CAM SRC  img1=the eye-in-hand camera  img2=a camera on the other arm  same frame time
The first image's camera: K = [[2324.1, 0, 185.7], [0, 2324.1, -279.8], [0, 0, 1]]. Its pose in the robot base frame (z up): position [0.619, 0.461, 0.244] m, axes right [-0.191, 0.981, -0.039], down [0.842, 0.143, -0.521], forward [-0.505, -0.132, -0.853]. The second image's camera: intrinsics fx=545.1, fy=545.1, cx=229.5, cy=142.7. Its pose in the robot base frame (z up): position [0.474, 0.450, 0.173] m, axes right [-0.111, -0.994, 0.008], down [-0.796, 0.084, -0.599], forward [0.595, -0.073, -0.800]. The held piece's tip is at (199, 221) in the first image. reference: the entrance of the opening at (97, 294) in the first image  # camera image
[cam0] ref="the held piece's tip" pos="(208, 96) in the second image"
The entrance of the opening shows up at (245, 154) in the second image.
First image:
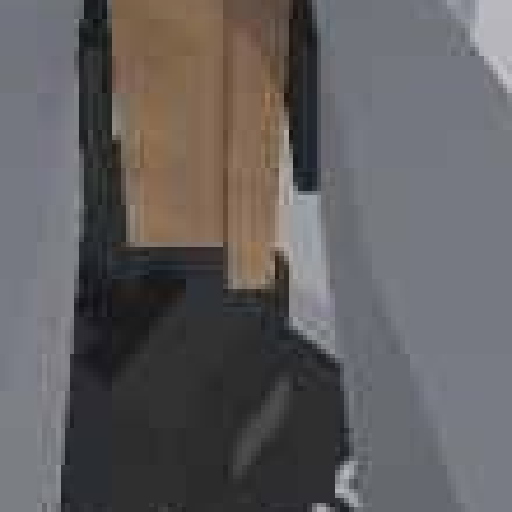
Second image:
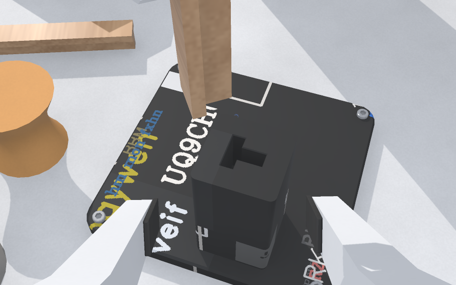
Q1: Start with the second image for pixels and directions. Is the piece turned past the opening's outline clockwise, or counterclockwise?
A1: counterclockwise
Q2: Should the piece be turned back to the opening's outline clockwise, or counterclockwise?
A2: clockwise
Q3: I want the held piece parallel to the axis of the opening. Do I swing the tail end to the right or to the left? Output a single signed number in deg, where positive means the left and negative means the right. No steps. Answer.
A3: -1
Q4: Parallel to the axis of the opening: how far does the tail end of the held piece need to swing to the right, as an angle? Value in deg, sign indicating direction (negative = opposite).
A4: 1
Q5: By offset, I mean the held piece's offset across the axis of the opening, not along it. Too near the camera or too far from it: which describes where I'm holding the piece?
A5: Too near the camera.
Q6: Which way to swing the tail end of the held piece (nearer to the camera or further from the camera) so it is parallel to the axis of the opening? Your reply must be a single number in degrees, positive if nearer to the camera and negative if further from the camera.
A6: -3
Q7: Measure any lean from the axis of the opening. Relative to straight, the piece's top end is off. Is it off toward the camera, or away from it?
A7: toward
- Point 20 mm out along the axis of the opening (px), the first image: (79, 214)
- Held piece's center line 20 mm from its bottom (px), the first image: (197, 112)
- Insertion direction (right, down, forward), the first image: [0.04, 0.52, 0.85]
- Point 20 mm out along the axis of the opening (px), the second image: (247, 108)
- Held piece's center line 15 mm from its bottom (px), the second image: (205, 53)
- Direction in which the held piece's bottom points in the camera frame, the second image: [0.01, 0.56, 0.83]
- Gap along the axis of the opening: 24.9 mm
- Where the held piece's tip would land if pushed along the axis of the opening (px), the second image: (210, 156)
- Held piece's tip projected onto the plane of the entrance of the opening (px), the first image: (209, 319)
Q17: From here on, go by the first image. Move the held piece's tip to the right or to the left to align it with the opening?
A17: Left
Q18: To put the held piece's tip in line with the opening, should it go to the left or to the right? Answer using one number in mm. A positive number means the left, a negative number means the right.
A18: 9.0
